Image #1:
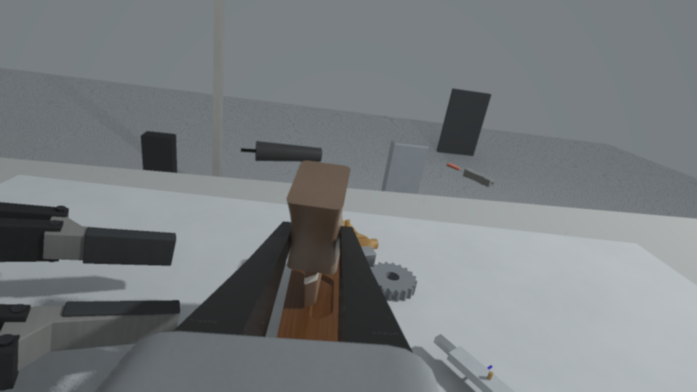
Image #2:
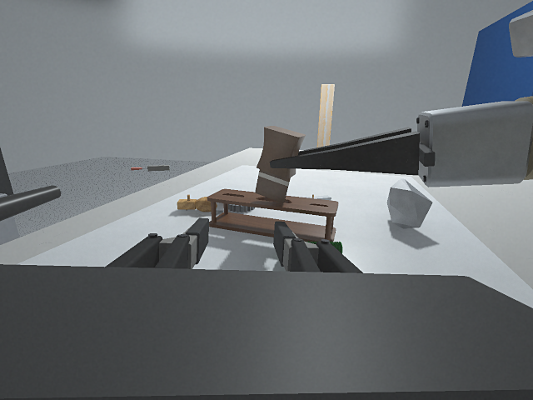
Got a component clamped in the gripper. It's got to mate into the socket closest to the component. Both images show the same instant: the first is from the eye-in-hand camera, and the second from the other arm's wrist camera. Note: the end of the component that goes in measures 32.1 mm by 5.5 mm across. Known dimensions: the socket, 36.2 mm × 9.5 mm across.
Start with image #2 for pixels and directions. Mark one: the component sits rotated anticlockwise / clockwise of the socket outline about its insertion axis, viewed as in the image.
clockwise
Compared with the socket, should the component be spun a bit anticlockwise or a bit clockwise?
anticlockwise
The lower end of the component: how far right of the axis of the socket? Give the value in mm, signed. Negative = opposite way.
-4.2
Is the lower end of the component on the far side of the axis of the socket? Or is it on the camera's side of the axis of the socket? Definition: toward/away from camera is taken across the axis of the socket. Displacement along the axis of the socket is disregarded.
camera's side
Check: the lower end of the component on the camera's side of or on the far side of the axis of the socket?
camera's side
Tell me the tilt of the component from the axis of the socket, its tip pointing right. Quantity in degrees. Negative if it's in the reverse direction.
-10.8
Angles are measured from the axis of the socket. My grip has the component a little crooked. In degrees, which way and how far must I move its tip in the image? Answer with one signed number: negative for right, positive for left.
-10.8°
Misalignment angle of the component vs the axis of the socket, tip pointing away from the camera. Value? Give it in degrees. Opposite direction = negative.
6.9
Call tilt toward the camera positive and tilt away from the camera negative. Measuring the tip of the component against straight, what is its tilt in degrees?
-6.9°
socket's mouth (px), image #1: (322,294)
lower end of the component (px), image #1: (314,284)
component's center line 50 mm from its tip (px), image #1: (318,211)
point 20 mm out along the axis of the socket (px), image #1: (327,263)
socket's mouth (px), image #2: (274,199)
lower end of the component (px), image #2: (270,197)
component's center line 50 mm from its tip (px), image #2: (281,148)
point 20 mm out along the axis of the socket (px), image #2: (274,180)
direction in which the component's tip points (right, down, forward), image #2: [-0.20, 0.89, 0.41]
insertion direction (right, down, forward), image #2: [-0.01, 0.95, 0.30]
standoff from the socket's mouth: 3.6 mm
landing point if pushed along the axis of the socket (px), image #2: (270,200)
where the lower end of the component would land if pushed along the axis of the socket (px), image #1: (313,290)
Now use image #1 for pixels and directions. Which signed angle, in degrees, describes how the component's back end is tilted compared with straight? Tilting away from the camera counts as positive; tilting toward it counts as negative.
-12.5°
